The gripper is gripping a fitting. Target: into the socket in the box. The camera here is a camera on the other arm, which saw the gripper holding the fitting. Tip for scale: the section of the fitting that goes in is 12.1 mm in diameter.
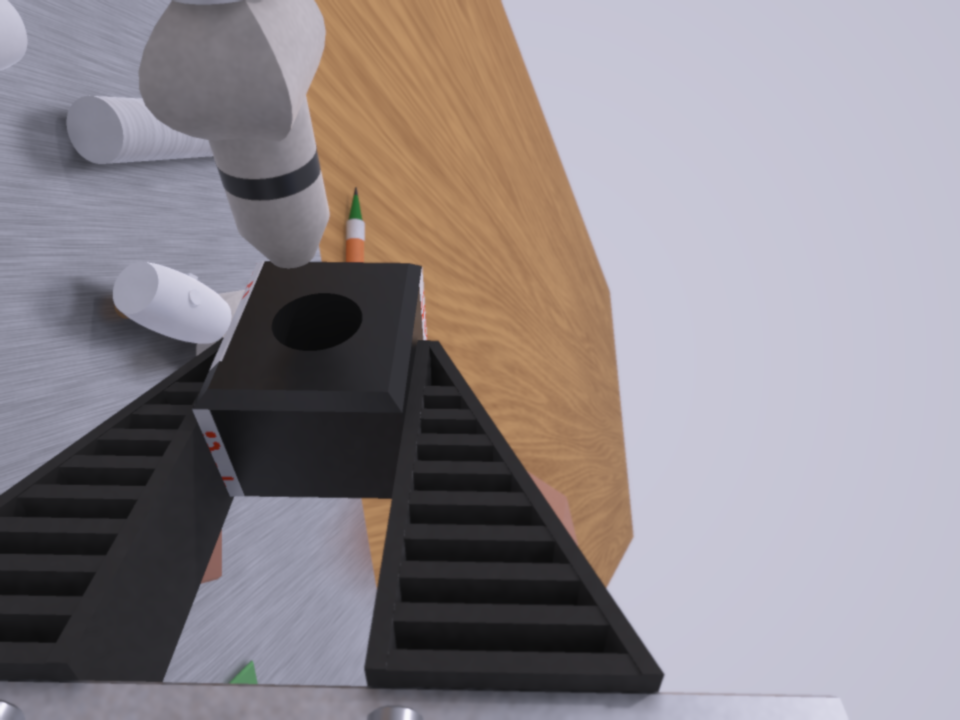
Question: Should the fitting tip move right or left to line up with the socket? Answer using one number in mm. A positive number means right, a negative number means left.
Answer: 1
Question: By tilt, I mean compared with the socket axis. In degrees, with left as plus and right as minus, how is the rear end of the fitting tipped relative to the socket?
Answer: +2°
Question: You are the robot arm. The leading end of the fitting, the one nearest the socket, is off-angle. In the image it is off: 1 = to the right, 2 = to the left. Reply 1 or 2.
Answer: 1
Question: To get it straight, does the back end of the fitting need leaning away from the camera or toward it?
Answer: Away from the camera
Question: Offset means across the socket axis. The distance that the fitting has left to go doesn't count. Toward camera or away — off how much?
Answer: 5 mm away from the camera.
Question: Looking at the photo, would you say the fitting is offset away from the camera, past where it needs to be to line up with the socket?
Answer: Yes
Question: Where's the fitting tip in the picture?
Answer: [292, 254]
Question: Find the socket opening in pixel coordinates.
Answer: [317, 320]
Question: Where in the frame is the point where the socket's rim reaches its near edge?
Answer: [324, 349]
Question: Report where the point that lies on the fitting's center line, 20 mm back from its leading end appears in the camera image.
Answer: [257, 117]
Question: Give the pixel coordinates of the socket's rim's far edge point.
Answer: [311, 294]
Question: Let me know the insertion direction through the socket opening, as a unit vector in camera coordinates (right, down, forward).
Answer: [0.00, 0.72, 0.69]
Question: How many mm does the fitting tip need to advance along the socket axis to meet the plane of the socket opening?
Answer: 8 mm
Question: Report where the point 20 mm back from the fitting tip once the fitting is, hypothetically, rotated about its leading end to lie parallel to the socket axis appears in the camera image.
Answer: [261, 113]
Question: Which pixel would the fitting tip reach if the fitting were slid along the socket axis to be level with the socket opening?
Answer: [303, 301]
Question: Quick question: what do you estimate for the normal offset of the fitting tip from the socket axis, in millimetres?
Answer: 5 mm
